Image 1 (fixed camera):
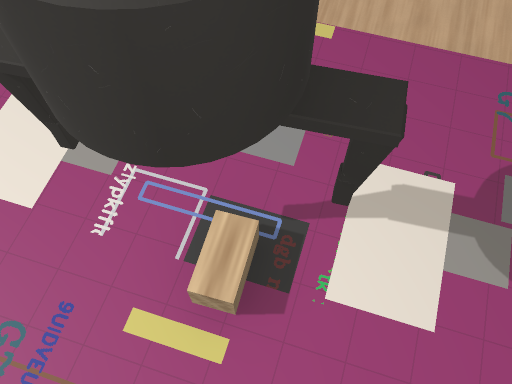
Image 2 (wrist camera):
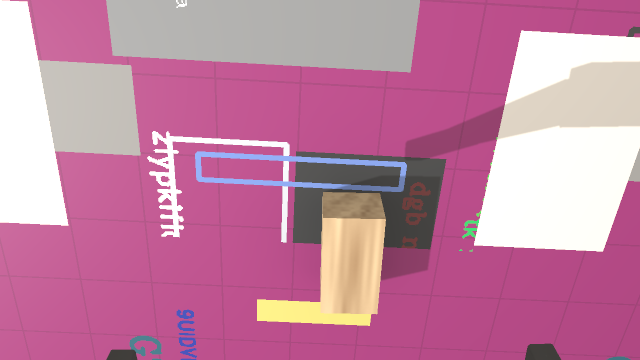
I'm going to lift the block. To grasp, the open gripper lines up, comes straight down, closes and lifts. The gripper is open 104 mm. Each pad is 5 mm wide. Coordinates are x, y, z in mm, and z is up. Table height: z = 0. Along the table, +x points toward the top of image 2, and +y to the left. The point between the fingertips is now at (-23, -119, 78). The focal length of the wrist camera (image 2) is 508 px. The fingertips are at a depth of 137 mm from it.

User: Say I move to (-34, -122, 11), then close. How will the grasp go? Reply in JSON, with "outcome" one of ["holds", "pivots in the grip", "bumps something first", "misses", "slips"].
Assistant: {"outcome": "holds"}

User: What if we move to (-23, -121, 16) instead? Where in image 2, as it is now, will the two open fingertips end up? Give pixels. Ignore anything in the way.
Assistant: (196, 237) and (471, 233)

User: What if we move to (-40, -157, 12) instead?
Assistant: (292, 266) and (553, 262)
